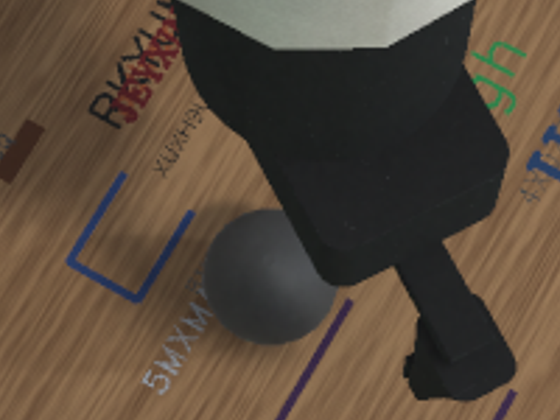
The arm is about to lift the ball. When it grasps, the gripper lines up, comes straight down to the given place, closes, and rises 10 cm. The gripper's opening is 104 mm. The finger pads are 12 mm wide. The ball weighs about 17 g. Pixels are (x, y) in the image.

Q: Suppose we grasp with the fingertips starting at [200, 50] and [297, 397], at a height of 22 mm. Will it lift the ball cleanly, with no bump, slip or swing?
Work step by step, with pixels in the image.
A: Way in: clear.
The fingers overlap it by 16 mm from their tips.
Width at the pads: 36 mm
Once gripped, the pads press on it about 10° from head-on.
Weight: about 17 g
Center of mass: [270, 276], 2 mm horizontally from the middle of where it's gripped
The pads can hold that.
Answer: Yes.
